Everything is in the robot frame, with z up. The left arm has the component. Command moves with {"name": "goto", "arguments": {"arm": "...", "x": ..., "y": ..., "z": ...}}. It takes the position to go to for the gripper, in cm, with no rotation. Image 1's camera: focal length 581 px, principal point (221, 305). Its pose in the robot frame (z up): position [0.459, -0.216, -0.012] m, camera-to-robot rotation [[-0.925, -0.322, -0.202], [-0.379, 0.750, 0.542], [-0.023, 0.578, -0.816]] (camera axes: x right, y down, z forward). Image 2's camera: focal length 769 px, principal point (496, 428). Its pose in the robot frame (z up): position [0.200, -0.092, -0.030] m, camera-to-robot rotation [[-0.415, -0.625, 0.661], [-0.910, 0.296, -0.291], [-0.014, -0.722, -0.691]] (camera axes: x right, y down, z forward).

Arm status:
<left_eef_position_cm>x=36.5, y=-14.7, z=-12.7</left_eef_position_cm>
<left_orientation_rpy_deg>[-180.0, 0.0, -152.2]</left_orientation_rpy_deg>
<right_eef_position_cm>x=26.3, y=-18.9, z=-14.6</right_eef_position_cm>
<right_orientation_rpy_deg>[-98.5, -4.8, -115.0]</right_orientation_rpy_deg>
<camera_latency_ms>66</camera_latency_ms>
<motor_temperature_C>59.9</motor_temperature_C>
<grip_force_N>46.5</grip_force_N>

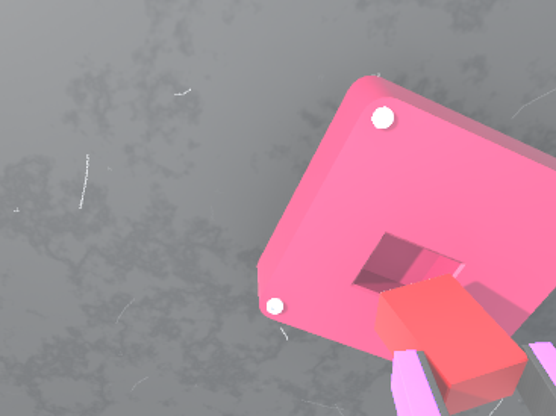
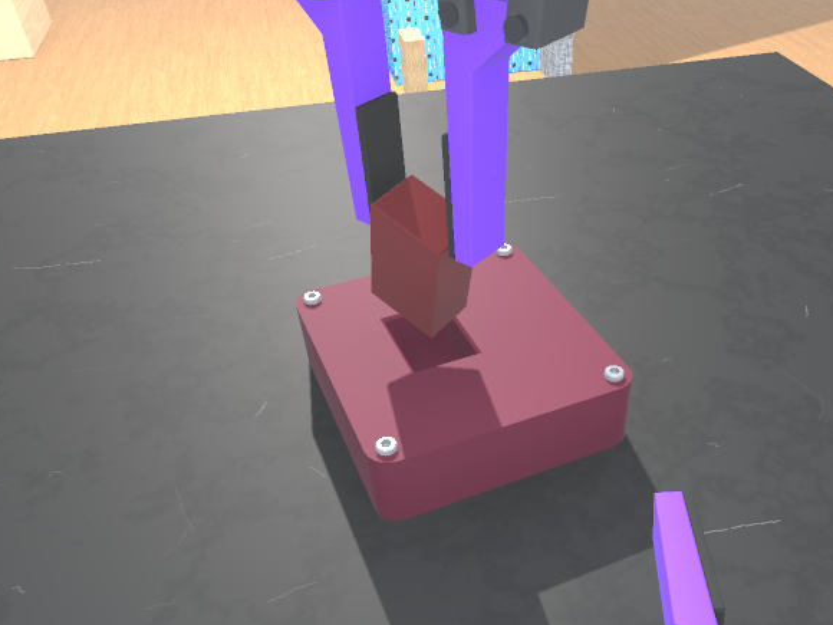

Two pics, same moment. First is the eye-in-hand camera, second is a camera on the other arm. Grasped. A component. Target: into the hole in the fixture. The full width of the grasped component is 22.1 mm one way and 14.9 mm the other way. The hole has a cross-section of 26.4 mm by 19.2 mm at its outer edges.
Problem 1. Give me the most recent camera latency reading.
66 ms

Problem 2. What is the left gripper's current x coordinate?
36.5

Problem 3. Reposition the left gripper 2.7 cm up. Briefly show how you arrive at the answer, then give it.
Now at x=36.5, y=-14.7, z=-12.7
Move by x=0.0, y=0.0, z=2.7
x: 36.5 + 0.0 = 36.5
y: -14.7 + 0.0 = -14.7
z: -12.7 + 2.7 = -10.0
Answer: {"name": "goto", "arguments": {"arm": "left", "x": 36.5, "y": -14.7, "z": -10.0}}

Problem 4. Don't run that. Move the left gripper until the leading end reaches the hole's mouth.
{"name": "goto", "arguments": {"arm": "left", "x": 36.4, "y": -14.9, "z": -13.9}}
